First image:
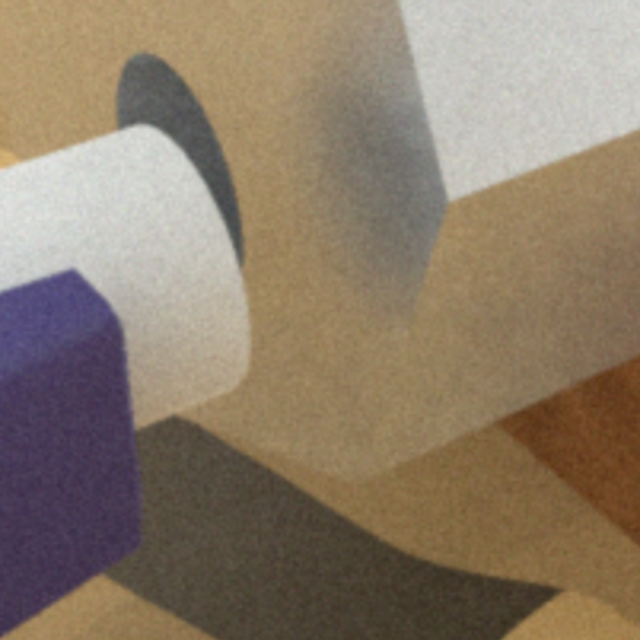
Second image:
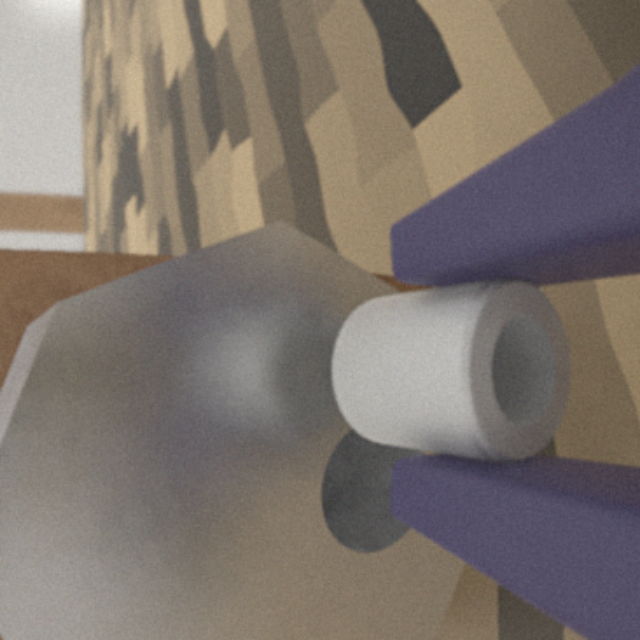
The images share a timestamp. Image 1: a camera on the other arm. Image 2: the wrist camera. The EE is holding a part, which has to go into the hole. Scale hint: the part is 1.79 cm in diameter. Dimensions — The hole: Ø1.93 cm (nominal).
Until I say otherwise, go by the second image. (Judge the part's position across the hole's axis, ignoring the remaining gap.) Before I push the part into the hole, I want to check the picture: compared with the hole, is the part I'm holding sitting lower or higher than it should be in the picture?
higher

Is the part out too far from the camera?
No

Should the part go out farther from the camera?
Yes
